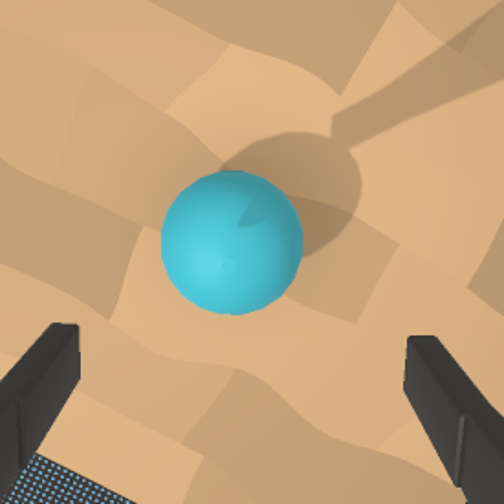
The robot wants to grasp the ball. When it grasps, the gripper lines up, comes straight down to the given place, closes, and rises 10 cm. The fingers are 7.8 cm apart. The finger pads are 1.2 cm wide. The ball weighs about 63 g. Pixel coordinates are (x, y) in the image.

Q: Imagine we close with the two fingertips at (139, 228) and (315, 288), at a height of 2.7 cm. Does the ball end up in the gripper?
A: Yes.
